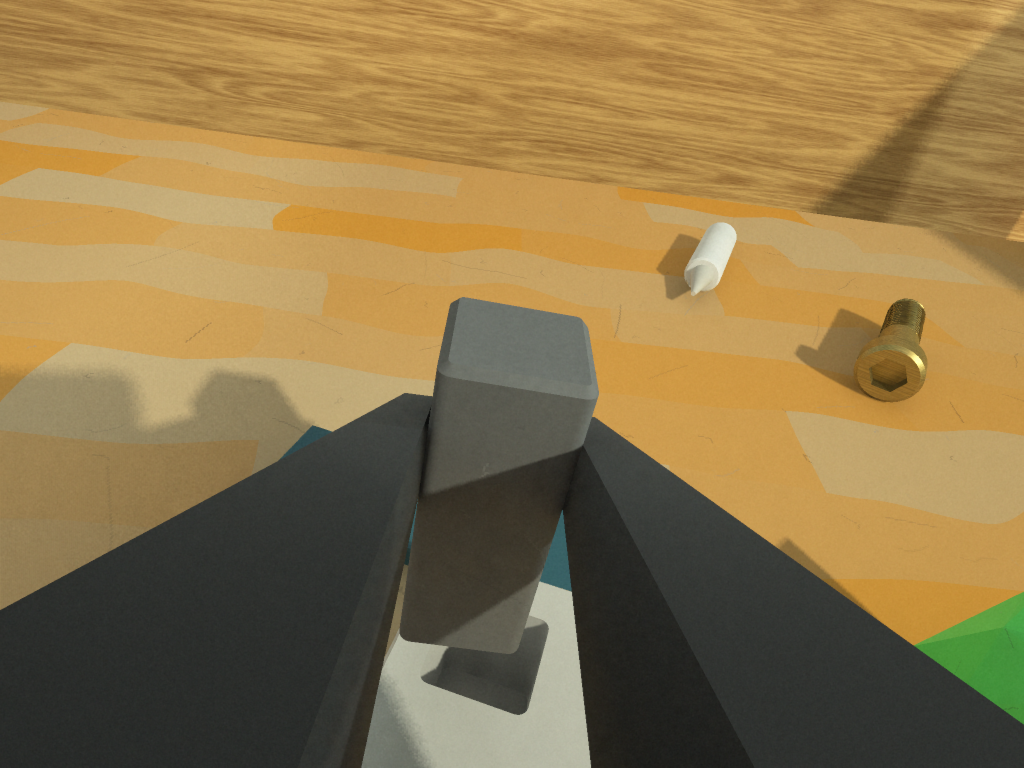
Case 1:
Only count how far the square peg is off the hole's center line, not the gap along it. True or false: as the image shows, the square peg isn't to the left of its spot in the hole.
False
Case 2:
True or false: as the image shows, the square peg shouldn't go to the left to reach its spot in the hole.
True
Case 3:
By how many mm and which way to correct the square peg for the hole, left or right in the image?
5.8 mm right
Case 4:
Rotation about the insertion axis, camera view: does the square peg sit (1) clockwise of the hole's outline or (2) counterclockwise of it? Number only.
2
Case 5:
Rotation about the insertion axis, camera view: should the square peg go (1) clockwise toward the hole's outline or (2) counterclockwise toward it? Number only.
1
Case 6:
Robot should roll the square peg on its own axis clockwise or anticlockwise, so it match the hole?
clockwise
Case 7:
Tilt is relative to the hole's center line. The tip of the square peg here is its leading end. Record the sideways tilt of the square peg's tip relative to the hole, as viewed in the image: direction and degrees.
Left, 2.2°
